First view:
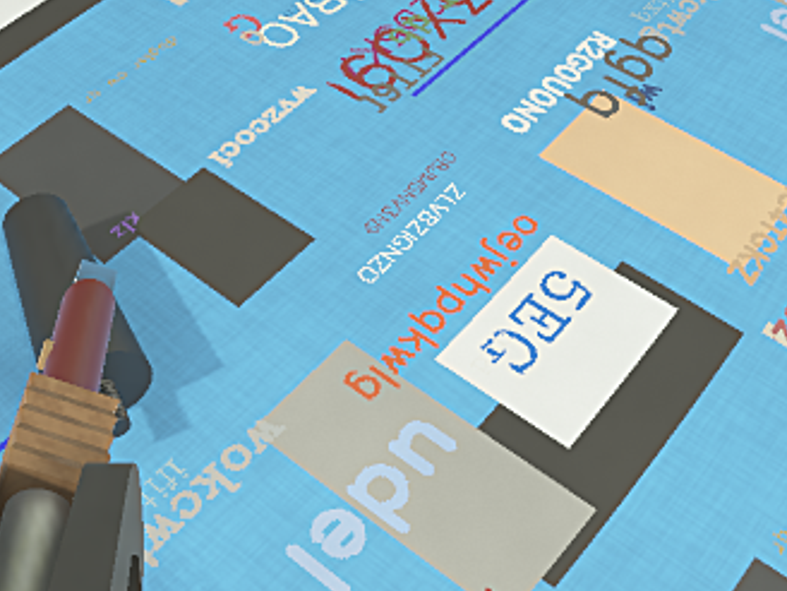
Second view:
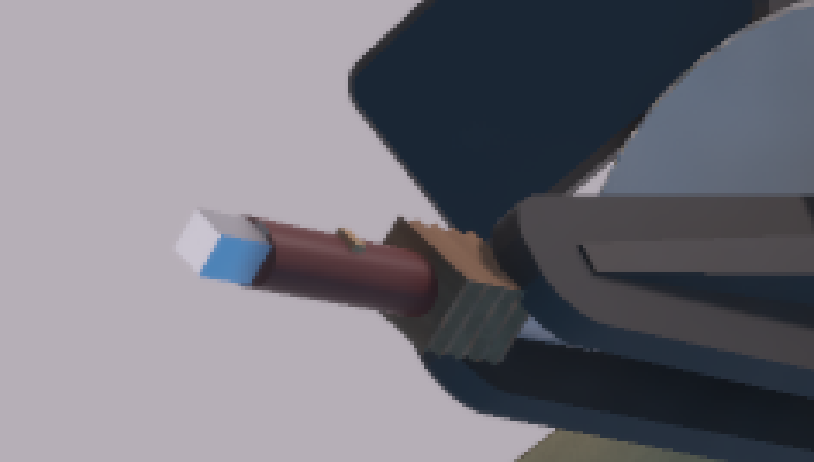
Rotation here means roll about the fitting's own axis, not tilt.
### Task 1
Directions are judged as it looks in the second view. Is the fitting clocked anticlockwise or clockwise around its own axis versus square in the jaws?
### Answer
anticlockwise
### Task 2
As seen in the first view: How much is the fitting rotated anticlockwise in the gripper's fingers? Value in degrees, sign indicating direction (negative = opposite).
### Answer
-21
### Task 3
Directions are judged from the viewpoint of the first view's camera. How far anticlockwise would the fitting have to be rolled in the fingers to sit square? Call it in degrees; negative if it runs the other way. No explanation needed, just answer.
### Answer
21
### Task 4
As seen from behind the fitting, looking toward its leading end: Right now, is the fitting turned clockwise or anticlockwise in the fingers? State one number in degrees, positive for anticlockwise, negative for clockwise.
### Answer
-21
